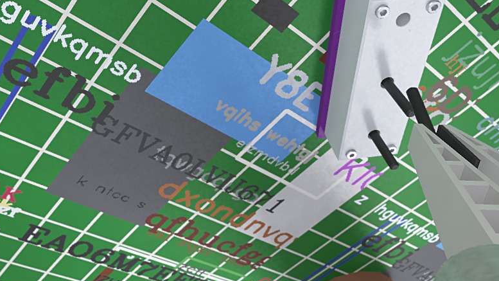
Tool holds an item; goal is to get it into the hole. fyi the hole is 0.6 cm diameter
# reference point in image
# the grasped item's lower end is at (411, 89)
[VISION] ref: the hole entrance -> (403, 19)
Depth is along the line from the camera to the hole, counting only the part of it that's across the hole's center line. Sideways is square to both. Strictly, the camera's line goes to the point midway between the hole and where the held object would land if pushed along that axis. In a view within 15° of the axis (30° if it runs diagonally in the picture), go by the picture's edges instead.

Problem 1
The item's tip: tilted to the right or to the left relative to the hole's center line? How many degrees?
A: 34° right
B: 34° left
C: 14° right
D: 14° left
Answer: C

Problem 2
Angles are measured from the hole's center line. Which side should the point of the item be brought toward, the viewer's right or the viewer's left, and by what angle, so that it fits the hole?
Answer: The viewer's left, 14°

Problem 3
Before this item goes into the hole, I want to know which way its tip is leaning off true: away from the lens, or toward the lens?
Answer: Toward the lens

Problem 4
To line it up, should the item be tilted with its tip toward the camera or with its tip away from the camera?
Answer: Tilt it 3° with its tip away from the camera.

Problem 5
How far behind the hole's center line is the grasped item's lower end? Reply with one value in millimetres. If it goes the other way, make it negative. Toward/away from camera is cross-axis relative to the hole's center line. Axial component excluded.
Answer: 10.0

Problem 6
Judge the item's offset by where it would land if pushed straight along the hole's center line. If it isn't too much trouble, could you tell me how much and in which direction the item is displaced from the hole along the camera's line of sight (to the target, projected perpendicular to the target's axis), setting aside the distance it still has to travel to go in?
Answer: 10.0 mm away from the camera

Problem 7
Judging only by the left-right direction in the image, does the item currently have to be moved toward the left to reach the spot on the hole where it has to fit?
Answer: No
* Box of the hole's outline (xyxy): [396, 13, 410, 26]
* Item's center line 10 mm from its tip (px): (419, 109)
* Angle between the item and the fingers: 25°
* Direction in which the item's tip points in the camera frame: [0.02, -0.76, 0.65]
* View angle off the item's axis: 52°
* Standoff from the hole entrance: 23.3 mm
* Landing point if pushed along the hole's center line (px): (384, 58)
